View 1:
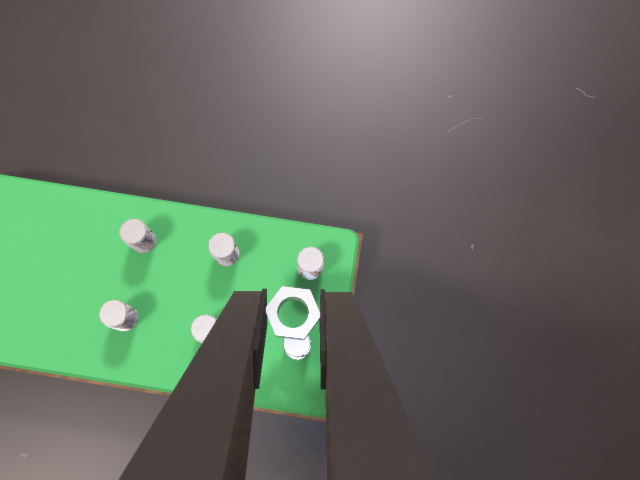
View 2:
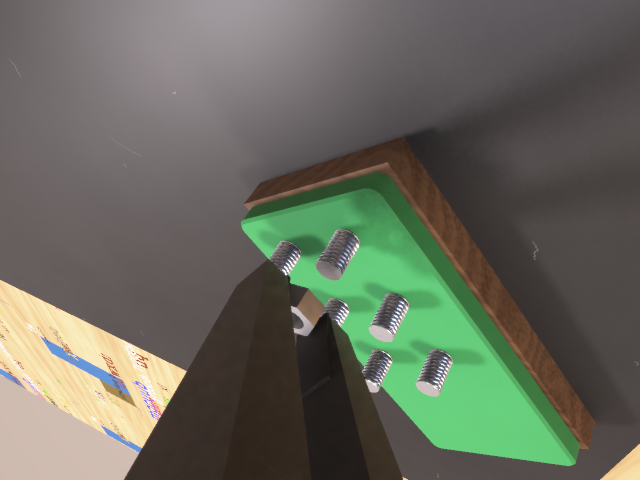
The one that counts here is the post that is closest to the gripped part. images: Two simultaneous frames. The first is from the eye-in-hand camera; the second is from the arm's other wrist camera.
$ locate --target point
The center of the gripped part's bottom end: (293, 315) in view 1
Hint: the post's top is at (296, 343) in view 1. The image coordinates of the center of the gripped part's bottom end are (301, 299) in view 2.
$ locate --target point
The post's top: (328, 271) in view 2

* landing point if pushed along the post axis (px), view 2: (315, 277)
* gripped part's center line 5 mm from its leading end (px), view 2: (293, 313)
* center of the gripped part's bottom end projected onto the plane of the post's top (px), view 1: (294, 318)
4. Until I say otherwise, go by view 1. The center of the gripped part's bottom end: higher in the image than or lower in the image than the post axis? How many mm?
7 mm higher
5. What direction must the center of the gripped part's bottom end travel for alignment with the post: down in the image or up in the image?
down
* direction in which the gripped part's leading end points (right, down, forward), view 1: [-0.02, 0.24, 0.97]
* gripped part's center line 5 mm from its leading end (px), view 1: (293, 313)
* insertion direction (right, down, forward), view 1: [-0.02, 0.24, 0.97]
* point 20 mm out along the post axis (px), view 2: (292, 329)
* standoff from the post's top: 8 mm
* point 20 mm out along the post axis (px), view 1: (295, 337)
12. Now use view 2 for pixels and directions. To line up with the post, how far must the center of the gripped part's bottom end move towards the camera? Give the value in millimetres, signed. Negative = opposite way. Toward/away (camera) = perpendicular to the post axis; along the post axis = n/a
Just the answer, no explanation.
7
